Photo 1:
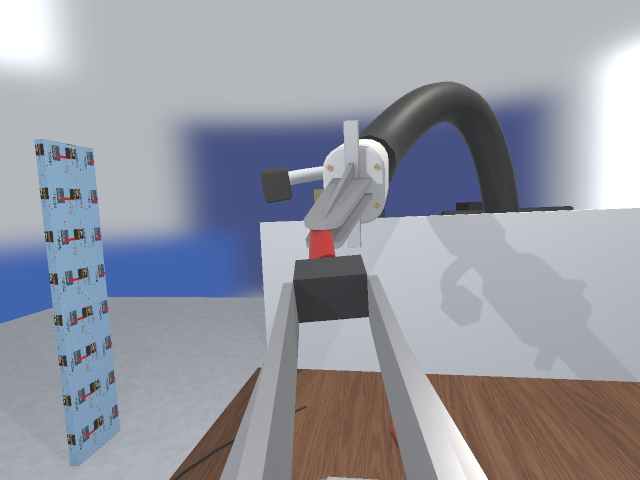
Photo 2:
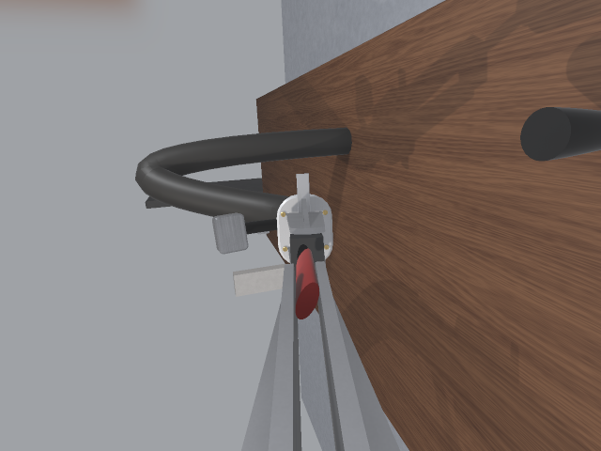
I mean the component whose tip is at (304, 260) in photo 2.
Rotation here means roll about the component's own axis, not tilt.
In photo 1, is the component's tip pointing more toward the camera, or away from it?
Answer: Toward
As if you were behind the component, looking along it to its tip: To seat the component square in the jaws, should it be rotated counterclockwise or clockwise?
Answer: Counterclockwise
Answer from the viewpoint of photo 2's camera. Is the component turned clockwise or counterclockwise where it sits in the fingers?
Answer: Clockwise
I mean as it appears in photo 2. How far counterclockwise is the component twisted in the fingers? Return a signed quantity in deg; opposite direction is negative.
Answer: -28
